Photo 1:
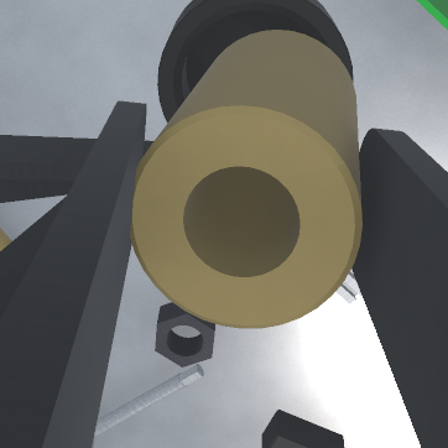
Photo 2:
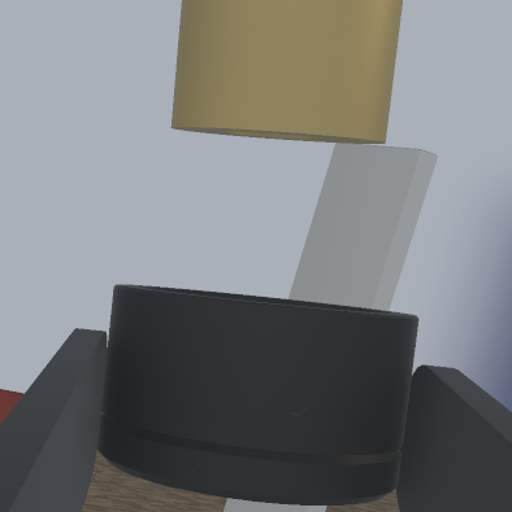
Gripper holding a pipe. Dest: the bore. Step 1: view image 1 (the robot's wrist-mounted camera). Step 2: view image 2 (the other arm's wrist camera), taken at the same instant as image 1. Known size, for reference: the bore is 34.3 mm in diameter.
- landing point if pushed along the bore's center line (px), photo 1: (273, 81)
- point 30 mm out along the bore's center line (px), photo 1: (255, 115)
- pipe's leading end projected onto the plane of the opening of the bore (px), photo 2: (258, 298)
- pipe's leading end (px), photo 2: (276, 135)
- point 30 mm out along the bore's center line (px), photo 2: (286, 100)
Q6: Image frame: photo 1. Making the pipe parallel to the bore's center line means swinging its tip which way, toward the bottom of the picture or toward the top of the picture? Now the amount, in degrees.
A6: 0.9° up
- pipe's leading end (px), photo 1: (276, 107)
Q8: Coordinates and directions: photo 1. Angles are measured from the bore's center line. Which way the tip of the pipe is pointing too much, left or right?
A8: It points too much to the right.
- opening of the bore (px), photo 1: (254, 84)
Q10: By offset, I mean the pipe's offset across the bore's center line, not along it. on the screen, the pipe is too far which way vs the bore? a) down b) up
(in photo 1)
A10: b
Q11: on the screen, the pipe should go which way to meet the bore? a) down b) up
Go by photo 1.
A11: a
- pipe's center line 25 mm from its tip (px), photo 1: (267, 136)
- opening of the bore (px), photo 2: (263, 299)
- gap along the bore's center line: 25.2 mm
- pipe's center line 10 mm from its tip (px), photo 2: (283, 69)
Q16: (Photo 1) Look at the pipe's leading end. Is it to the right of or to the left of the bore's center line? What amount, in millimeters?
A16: 4.4 mm right
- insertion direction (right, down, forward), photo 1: [0.11, -0.26, 0.96]
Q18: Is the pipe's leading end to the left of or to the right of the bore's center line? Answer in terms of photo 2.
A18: left
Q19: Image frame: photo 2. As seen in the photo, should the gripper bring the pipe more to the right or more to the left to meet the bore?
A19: It should bring it more to the right.
